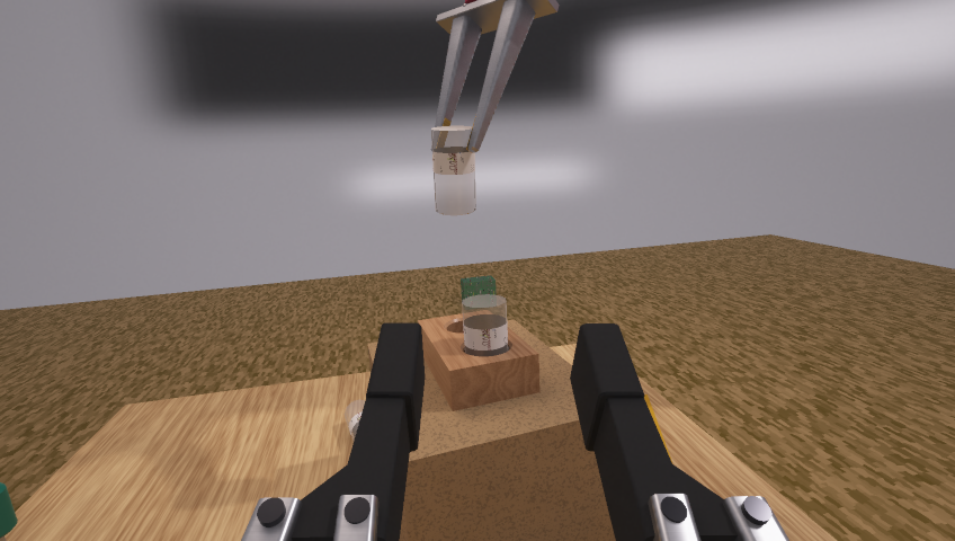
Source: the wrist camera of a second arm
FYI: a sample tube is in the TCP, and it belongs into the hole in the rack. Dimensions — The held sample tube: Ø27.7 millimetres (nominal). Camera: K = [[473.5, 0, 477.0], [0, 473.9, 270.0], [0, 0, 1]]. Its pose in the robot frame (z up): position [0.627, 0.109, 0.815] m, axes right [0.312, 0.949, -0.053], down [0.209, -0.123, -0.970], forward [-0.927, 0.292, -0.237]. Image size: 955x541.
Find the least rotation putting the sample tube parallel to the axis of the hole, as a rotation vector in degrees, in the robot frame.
[-1, -9, 0]
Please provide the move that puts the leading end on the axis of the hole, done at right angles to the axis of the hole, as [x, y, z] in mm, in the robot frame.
[4.0, 1.7, 0.0]
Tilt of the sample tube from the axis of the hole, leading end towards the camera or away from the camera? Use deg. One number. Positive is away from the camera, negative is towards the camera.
9
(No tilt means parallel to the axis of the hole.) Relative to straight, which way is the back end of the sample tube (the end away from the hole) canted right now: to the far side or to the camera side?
Camera side
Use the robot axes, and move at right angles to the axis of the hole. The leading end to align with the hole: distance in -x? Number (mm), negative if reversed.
-4.0
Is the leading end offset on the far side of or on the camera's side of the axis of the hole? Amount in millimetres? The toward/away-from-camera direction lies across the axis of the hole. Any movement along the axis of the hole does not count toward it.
Unclear from this view: somewhere between 1.0 mm to the far side and 12.0 mm to the far side. I'd look again from closer, or from another side.
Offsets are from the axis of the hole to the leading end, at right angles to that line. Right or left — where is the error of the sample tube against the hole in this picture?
Left
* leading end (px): (455, 210)
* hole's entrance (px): (466, 324)
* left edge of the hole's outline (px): (446, 326)
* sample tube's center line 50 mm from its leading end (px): (453, 135)
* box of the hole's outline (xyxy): [446, 317, 487, 332]
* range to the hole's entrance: 34.3 cm
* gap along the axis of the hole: 81.9 mm
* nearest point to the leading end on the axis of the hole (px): (459, 210)
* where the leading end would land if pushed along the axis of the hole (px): (463, 323)
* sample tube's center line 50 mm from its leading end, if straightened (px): (451, 134)
